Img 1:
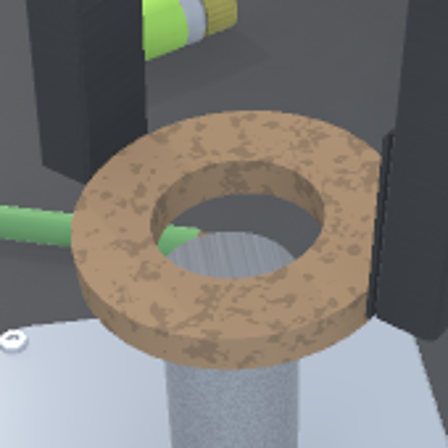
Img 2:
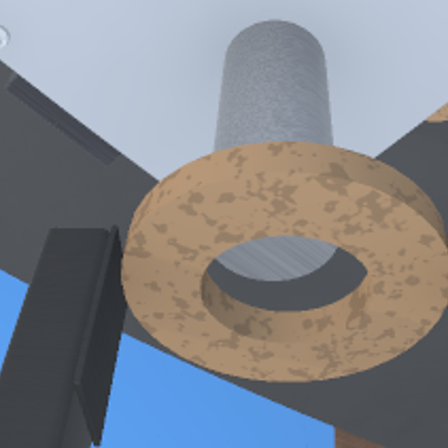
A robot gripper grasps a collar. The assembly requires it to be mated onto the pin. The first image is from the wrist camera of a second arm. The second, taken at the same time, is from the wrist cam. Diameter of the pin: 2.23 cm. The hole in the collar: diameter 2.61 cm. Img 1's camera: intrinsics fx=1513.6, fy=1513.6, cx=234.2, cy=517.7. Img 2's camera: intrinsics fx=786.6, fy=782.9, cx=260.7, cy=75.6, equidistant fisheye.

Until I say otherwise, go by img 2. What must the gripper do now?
Swing the collar's back end 4 degrees towards the camera, pivoting on its leading end. Move the collar 2.4 mm left. Then slide it straight on.
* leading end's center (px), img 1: [240, 250]
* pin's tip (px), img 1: [228, 277]
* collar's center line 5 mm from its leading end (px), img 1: [238, 225]
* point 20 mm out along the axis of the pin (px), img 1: [224, 172]
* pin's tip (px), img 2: [272, 234]
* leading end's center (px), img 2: [287, 261]
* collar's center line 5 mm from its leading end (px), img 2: [286, 286]
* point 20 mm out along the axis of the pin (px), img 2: [270, 327]
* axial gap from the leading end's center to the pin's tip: 6.5 mm
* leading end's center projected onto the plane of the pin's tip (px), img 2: [287, 233]
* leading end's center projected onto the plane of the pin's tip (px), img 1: [241, 282]
